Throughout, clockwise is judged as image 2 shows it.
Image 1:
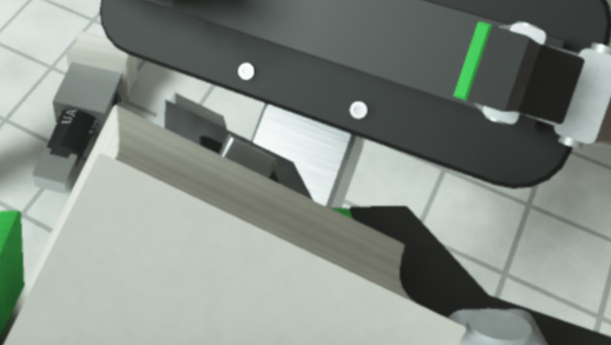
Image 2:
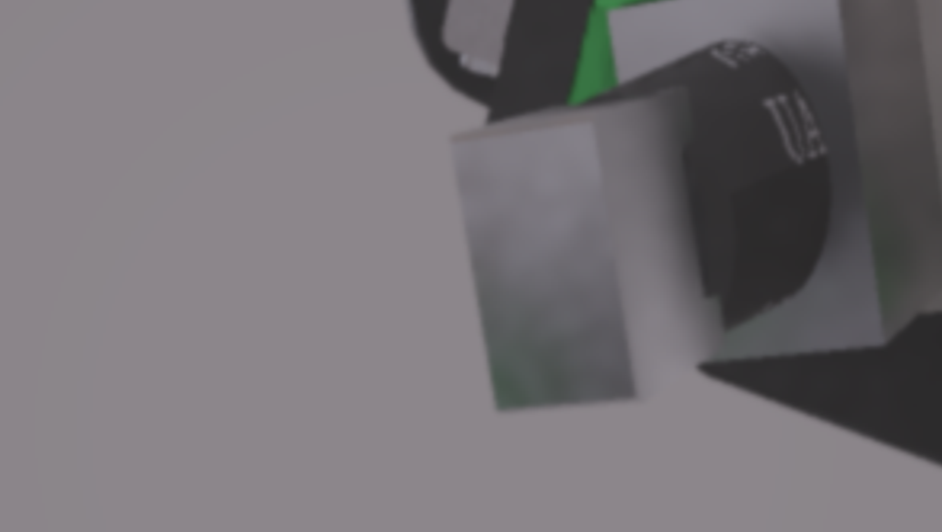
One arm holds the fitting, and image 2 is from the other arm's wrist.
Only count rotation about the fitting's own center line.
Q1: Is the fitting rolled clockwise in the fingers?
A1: No

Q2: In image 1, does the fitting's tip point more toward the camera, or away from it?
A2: Away
